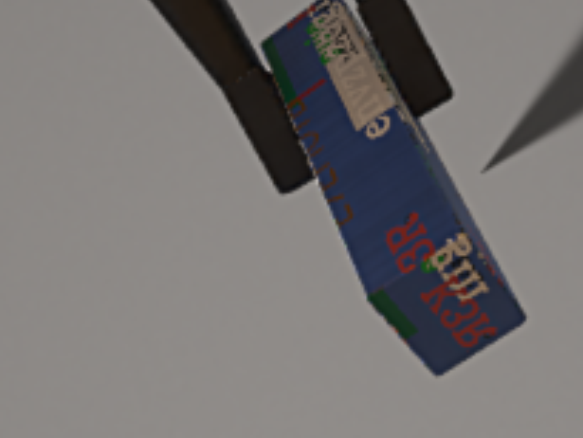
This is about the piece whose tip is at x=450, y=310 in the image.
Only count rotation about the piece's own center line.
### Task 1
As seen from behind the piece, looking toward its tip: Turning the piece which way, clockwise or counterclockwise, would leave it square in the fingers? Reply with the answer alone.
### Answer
Counterclockwise
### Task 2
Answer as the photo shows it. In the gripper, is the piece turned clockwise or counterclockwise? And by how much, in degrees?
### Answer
5 deg counterclockwise
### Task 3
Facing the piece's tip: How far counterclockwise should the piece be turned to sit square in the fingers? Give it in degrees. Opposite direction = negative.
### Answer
-5
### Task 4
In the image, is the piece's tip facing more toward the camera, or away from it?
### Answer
Toward
